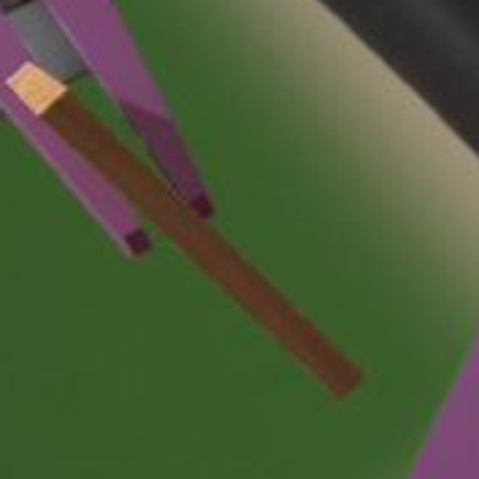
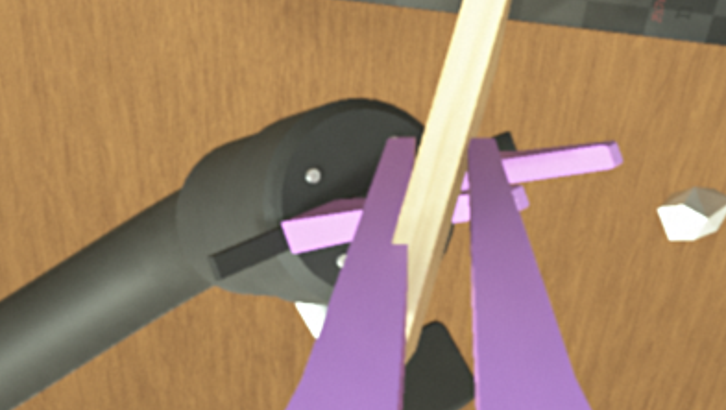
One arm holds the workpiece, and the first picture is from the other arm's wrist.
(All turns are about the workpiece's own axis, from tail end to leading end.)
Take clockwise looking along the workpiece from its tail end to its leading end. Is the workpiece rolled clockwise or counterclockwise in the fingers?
clockwise

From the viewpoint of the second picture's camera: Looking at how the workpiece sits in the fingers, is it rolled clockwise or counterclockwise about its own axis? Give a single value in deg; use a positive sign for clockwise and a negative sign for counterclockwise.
16.2
